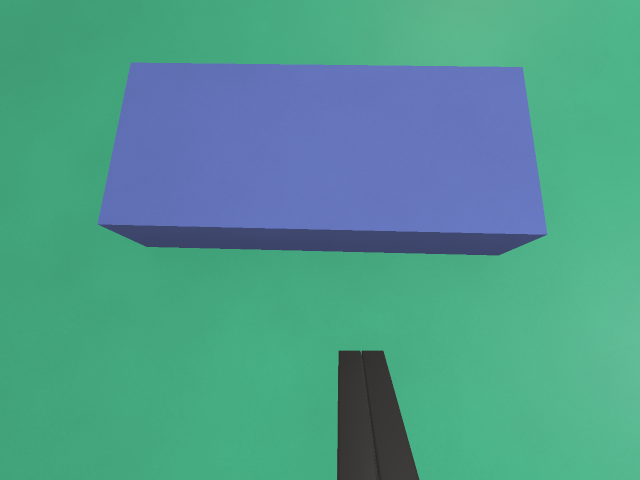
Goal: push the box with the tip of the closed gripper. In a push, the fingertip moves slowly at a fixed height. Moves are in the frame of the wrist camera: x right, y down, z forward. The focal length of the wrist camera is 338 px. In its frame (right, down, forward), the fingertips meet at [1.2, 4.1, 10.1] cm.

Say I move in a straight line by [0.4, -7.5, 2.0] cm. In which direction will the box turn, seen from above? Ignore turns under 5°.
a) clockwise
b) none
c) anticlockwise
c

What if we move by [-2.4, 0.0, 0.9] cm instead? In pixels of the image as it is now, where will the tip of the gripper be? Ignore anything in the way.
[282, 365]

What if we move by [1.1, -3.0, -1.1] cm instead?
[405, 280]
